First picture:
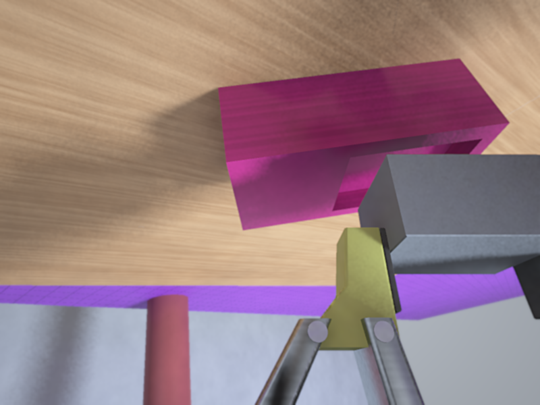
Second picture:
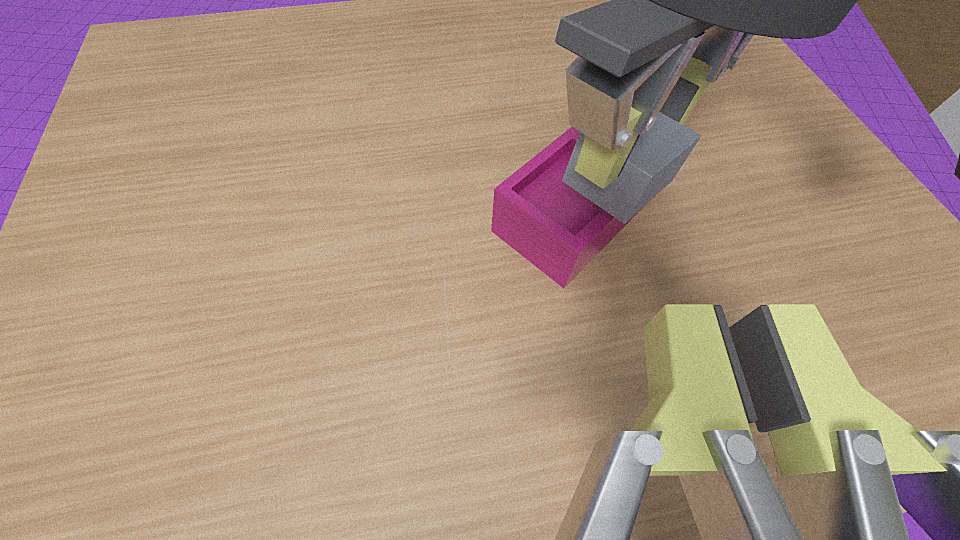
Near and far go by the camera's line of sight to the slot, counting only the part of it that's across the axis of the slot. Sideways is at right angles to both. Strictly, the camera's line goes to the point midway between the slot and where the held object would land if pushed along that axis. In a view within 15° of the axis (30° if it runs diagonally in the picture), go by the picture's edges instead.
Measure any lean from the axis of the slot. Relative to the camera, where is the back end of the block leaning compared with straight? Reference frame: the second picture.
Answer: Away from the camera
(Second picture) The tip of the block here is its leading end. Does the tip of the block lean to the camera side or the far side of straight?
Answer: It leans to the camera side, by 9°.
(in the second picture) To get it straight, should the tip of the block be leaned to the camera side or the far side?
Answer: Lean it 9° to the far side.
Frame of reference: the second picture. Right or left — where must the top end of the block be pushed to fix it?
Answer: It must be pushed to the left.
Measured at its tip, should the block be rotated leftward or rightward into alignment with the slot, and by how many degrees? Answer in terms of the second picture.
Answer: Rightward, 3°
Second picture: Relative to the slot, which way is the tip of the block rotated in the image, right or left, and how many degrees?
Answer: Left, 3 degrees
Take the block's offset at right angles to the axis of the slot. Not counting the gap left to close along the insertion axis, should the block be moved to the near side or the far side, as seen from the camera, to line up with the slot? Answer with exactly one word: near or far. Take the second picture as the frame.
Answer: far
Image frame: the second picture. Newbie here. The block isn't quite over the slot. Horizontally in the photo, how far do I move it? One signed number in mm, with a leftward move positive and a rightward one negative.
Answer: +19.0 mm
